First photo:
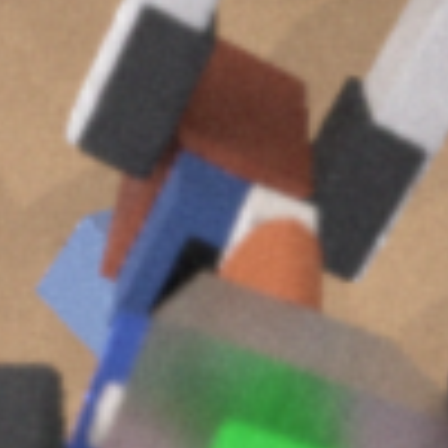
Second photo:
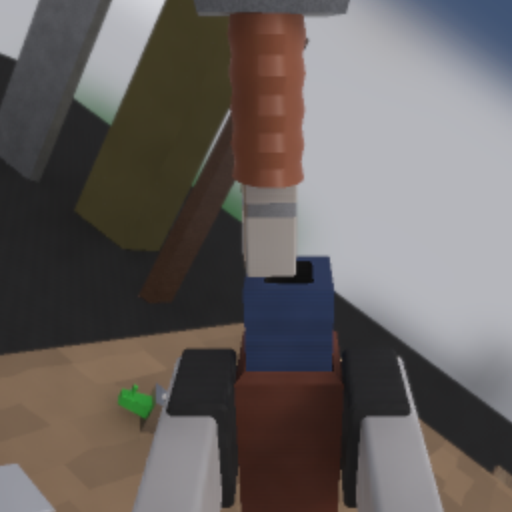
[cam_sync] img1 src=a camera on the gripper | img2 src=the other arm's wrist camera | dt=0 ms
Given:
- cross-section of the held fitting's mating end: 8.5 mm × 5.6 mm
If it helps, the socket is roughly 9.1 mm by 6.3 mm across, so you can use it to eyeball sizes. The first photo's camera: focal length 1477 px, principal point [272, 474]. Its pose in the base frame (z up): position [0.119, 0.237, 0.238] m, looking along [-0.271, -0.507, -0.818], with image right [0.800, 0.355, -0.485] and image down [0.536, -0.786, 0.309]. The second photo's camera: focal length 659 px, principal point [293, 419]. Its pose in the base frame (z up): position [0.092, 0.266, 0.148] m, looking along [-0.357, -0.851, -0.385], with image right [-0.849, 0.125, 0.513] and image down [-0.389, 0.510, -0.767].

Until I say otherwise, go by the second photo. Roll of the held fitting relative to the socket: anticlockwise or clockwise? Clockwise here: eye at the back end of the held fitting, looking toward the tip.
anticlockwise
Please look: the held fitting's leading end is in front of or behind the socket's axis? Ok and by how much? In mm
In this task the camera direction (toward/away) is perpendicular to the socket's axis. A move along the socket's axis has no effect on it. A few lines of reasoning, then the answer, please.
The second photo: tip at [268, 265], socket at [289, 271]
The first photo: tip at [266, 239], socket at [198, 290]
Let g be the gap along the axis, d the offset away from the second photo's camera, and s the offset to the right in the second photo
s ≈ -2.5 mm
In the second photo it looks 0.7 mm out along the axis: 0.95 g + 0.31 d = 0.7
In the first photo it looks -4.8 mm out along the axis: 0.44 g + 0.85 d - 0.31 s = -4.8
Solving: g = 3.5 mm, d = -8.4 mm
Answer: in front, 8.4 mm
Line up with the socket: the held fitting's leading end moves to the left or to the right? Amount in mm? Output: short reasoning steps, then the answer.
Tip at [268, 265], socket at [289, 271]
Gap along the axis ≈ 3.6 mm
Pushed straight in, it lands at [269, 294]
Its miss has a component of 19.9 px to the left
Scale that way ≈ 7.93 px/mm
Offset = 19.9 / 7.93 = 2.5 mm
Answer: right, 2.5 mm
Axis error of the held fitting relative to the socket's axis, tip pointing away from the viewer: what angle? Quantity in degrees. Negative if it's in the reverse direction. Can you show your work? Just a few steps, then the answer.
If it were straight, the held fitting would be seen about 72° from end-on
It's seen about 73° from end-on
Its back end leans 73 - 72 = 1° away from the viewer, so its tip points toward the viewer
Answer: -1
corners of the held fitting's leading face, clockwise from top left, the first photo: [254, 185], [315, 208], [278, 290], [219, 269]
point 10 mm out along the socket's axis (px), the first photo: [193, 343]
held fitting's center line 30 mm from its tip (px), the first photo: [258, 426]
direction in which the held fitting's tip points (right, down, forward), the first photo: [0.02, -0.55, 0.84]
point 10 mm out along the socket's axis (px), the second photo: [288, 193]
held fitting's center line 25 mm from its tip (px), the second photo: [266, 16]
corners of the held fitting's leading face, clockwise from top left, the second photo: [244, 256], [288, 255], [295, 275], [247, 277]
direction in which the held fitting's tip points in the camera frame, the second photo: [-0.01, 0.87, 0.50]
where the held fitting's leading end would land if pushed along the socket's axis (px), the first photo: [267, 222]
